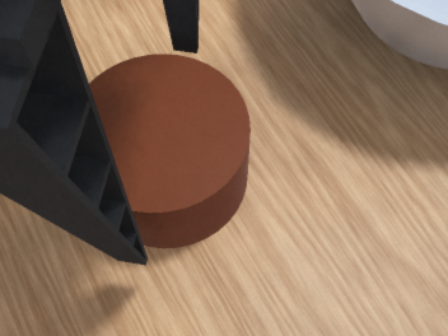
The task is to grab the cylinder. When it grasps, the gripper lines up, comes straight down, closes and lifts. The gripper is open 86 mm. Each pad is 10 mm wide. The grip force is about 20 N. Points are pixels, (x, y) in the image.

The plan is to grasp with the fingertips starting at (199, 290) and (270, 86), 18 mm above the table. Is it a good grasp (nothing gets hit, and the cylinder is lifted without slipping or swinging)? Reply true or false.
false
